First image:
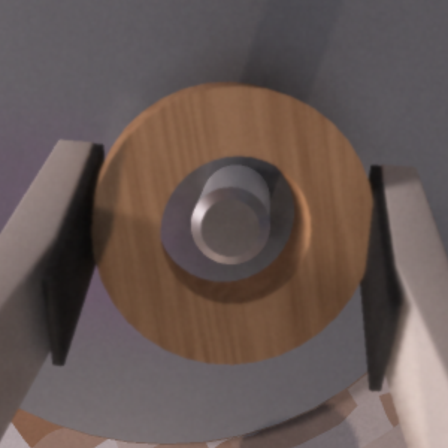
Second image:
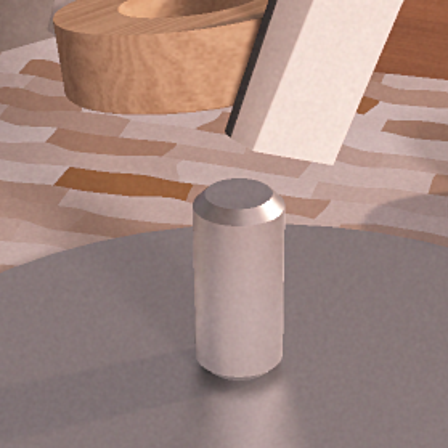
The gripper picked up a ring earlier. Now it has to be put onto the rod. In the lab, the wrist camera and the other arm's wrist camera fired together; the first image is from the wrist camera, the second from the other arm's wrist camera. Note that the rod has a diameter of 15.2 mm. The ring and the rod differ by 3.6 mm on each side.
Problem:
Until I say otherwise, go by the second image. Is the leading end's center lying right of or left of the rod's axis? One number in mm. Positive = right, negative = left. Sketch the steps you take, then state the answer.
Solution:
Leading end at (200, 75), rod at (238, 193)
Gap along the axis ≈ 22.2 mm
Pushed straight on, it lands at (203, 205)
Its miss has a component of 35.7 px left
Scale that way ≈ 6.17 px/mm
Offset = 35.7 / 6.17 = 5.8 mm
Answer: -5.8
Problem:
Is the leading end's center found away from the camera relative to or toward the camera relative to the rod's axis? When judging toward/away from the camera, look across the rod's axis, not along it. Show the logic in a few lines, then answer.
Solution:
The second image: leading end at (200, 75), rod at (238, 193)
The first image: leading end at (226, 215), rod at (230, 228)
Let g be the gap along the axis, d the offset away from the second image's camera, and s the offset to the right in the second image
s ≈ -5.8 mm
In the second image it looks 17.9 mm out along the axis: 0.89 g + 0.45 d + 0.01 s = 17.9
In the first image it looks -1.1 mm across the axis (right is positive): 0.88 d - 0.47 s = -1.1
Solving: g = 22.4 mm, d = -4.3 mm
Answer: toward
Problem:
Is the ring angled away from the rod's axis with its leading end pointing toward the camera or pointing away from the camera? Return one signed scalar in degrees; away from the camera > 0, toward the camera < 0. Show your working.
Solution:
Leading end at (200, 75)
10 mm back along its center line: (192, 9)
If it were straight, that would be at (199, 12)
The difference has a component of 3.7 px away from the camera
At about 2.43 px/mm, that's 3.7 / 2.43 = 1.5 mm
Its tail end leans asin(1.5 / 10) = 9° that way, so its leading end points toward the camera
Answer: -9
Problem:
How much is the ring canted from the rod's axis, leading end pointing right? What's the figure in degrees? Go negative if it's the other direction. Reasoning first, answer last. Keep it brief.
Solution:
Leading end at (200, 75)
10 mm back along its center line: (192, 9)
If it were straight, that would be at (199, 12)
The difference has a component of 7.3 px left
At about 6.67 px/mm, that's 7.3 / 6.67 = 1.1 mm
Its tail end leans asin(1.1 / 10) = 6° that way, so its leading end points right
Answer: +6
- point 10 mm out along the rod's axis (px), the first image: (227, 240)
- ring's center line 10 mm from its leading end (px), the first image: (235, 229)
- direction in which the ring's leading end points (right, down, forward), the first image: [-0.15, -0.26, 0.95]
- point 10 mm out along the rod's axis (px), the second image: (238, 136)
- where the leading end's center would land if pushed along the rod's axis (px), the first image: (232, 190)
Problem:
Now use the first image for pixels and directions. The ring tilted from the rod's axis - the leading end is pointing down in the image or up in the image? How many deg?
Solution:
up, 1°
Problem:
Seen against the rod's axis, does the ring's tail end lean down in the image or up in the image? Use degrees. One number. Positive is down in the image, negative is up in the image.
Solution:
+1
